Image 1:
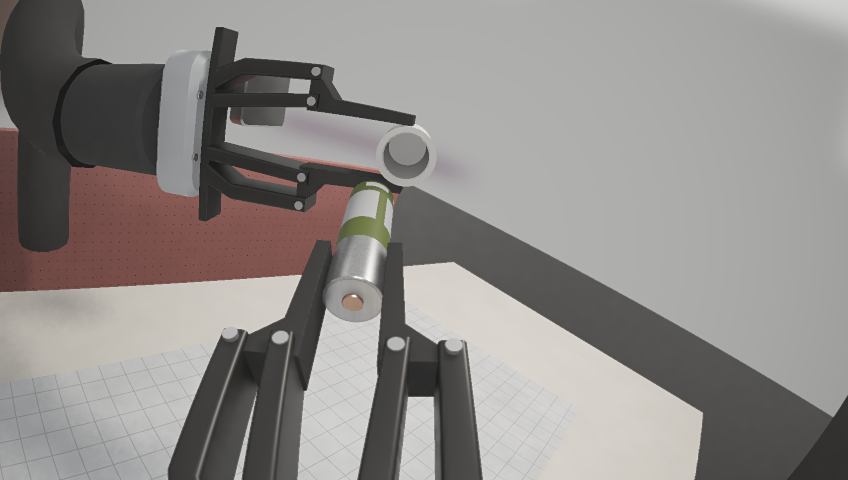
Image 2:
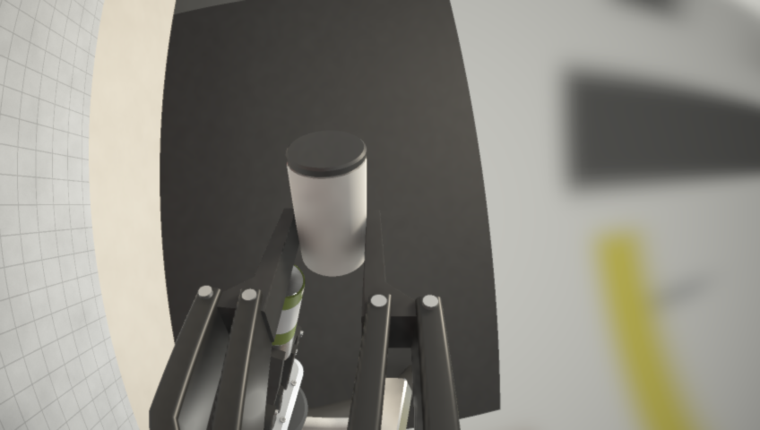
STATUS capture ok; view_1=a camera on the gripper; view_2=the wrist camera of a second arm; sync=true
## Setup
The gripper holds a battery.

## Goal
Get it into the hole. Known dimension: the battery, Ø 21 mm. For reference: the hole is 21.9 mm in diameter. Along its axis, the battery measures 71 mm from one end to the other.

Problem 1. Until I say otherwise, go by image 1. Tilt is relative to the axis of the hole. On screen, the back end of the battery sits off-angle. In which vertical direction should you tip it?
Up
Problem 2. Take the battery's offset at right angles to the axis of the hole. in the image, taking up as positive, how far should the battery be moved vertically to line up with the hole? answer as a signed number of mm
+19.8 mm
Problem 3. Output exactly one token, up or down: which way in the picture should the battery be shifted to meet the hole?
up
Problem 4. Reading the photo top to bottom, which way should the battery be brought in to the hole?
Toward the top
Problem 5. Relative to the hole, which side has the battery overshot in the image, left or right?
Left
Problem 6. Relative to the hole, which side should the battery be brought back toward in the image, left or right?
Right
